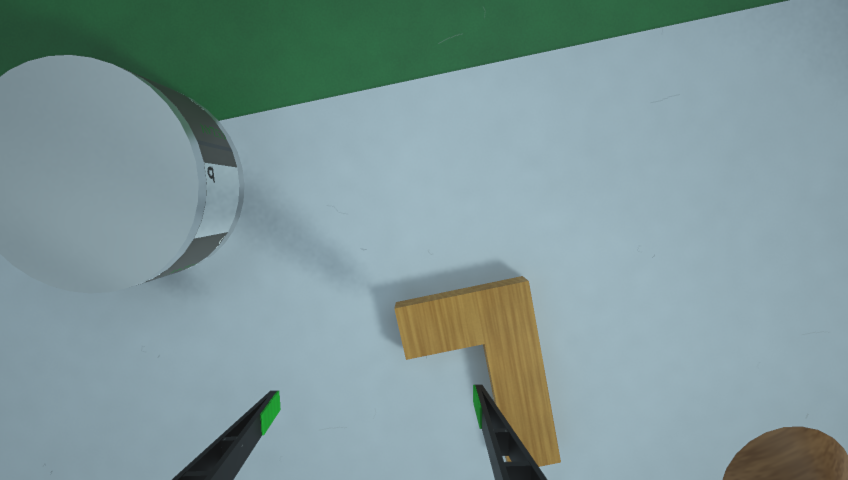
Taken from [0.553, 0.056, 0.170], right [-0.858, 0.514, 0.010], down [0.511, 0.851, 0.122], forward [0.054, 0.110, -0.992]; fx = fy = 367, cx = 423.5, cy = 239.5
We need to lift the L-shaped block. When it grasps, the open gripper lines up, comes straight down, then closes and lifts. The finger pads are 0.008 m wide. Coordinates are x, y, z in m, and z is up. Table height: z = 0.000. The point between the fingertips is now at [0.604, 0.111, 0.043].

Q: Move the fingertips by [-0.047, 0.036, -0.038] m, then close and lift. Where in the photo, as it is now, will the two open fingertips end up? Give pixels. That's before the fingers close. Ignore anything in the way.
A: [435, 368] and [585, 364]

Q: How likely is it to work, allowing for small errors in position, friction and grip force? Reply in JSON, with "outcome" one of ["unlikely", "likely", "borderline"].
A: {"outcome": "likely"}
